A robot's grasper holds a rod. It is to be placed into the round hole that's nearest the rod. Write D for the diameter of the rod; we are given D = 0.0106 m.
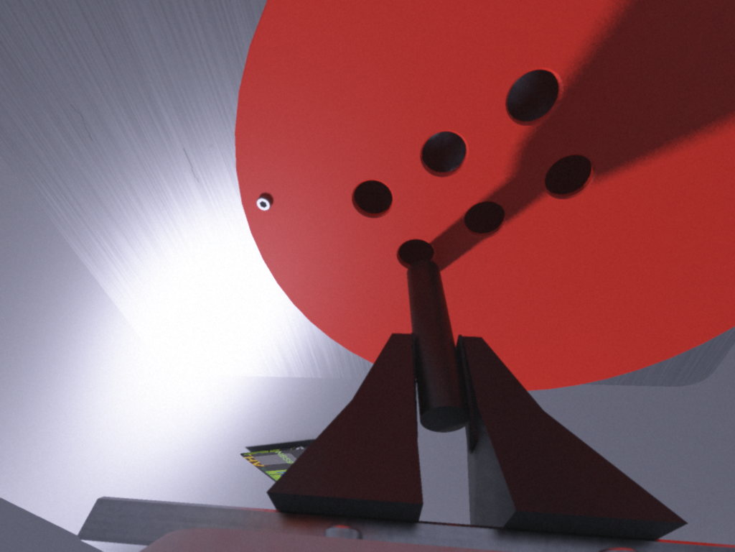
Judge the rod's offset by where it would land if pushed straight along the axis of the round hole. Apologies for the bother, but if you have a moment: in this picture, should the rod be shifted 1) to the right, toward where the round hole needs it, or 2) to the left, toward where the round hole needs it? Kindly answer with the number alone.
2
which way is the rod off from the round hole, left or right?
right
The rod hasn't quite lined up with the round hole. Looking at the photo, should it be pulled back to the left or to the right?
It should be pulled back to the left.
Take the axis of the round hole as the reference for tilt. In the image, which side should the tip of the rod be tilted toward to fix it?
Right
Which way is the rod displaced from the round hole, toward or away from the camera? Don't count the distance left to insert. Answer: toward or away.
away
